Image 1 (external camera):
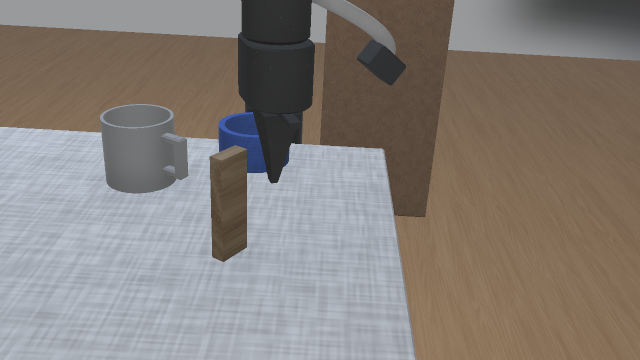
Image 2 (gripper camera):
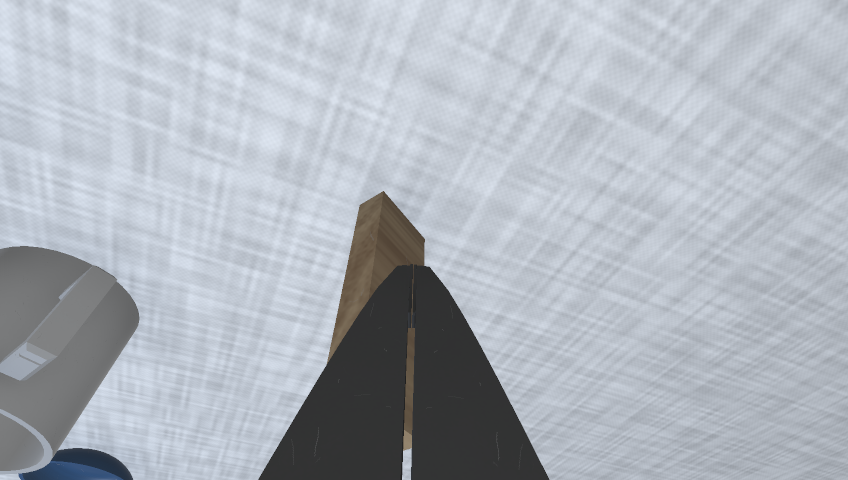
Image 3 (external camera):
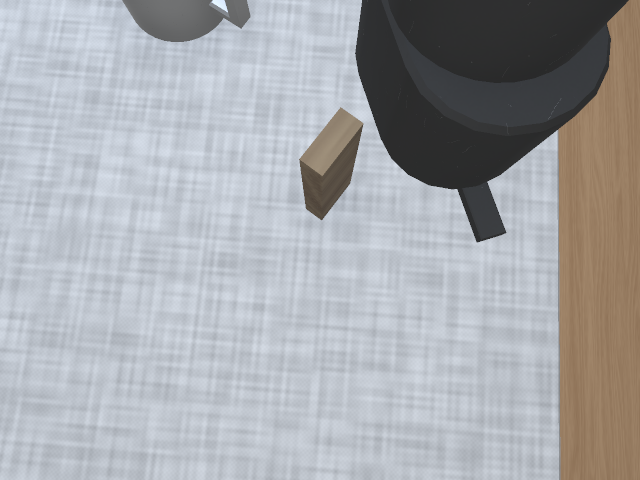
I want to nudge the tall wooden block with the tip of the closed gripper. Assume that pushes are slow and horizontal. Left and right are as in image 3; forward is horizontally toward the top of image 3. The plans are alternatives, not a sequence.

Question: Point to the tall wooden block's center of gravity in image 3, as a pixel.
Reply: (329, 173)

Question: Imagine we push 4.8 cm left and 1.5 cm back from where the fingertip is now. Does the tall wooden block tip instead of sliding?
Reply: Yes.

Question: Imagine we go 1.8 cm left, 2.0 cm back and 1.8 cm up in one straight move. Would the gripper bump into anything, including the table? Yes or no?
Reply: No

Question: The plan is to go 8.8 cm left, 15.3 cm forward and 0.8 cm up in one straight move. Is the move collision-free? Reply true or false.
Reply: true
